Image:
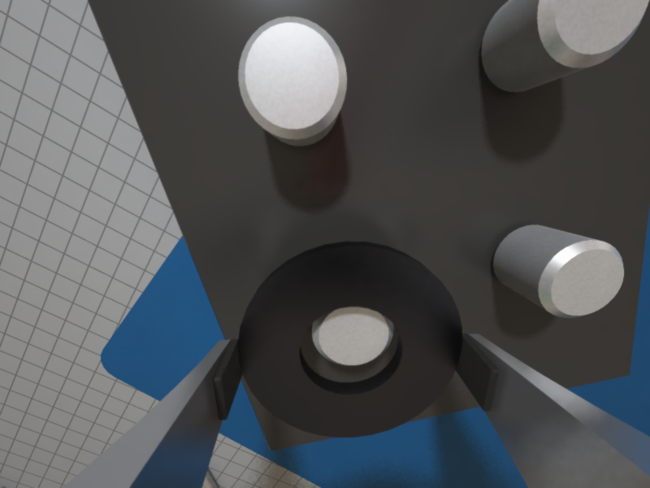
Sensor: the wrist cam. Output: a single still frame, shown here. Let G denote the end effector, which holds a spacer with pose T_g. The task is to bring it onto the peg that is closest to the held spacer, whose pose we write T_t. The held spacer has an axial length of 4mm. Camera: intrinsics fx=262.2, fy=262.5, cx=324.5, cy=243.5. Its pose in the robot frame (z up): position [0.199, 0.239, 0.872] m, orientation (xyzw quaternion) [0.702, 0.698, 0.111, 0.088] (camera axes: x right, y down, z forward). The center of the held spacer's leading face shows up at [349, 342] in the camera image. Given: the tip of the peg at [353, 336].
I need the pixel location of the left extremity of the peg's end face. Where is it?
[319, 342]
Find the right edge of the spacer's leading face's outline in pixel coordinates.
[454, 322]
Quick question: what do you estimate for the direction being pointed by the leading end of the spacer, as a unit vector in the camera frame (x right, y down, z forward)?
[-0.03, -0.28, 0.96]
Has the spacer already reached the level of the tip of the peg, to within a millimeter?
yes
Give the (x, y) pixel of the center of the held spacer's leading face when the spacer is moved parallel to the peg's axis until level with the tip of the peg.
[349, 342]
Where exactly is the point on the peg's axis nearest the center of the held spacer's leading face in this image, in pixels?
[353, 336]
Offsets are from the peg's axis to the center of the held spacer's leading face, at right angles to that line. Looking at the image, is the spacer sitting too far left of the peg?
Yes
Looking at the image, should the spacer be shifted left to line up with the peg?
No
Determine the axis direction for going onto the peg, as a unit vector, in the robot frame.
[0.00, 0.00, -1.00]
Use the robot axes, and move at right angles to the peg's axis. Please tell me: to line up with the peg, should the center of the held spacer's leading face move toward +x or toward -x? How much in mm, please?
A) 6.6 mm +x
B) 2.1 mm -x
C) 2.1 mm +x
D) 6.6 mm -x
B
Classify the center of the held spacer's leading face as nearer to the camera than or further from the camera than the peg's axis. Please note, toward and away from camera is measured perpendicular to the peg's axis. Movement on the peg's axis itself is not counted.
further
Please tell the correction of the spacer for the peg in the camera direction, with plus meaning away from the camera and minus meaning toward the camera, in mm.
-1.8 mm
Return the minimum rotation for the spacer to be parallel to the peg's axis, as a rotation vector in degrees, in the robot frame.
[0, 0, 0]
